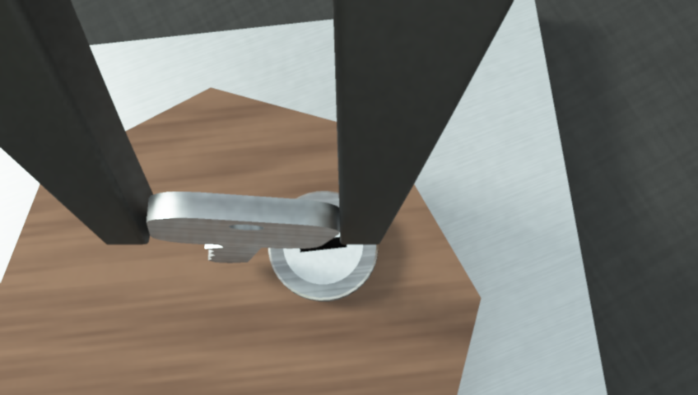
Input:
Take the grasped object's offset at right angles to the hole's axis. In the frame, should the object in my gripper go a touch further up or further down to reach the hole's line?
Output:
up
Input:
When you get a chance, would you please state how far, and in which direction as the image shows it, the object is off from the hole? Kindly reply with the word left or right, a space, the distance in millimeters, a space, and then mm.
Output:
left 17.6 mm
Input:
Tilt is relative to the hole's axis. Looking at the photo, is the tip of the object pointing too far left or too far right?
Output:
It's pointing too far left.
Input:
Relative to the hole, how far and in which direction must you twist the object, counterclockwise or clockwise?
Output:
Twist it 8° counterclockwise.
